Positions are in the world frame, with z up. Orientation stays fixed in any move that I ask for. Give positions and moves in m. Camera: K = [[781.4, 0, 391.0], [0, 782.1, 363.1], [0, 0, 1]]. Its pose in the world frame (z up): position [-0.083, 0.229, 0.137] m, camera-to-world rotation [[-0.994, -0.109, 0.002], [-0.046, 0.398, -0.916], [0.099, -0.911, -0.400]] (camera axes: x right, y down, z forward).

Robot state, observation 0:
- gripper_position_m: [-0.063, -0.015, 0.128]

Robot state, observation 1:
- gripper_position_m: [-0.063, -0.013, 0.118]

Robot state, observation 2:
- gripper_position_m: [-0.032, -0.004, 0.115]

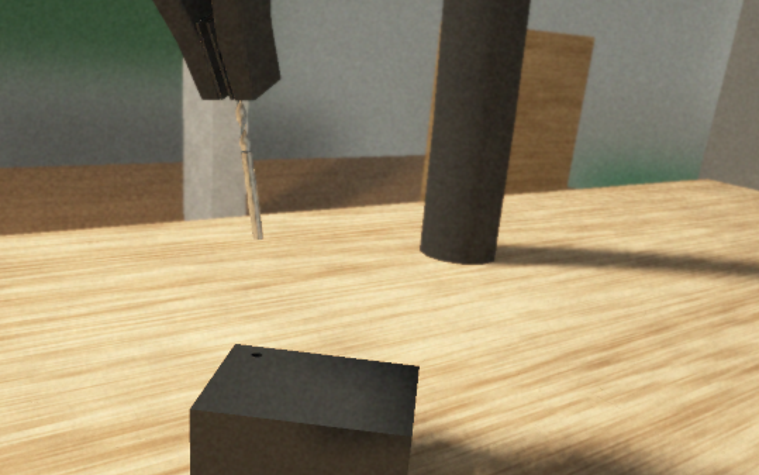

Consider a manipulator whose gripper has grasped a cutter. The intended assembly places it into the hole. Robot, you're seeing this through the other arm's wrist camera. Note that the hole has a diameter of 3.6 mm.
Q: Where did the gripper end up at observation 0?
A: [-0.063, -0.015, 0.128]

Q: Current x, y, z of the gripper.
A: [-0.032, -0.004, 0.115]

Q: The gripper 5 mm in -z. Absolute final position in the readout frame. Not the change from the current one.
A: [-0.032, -0.004, 0.110]
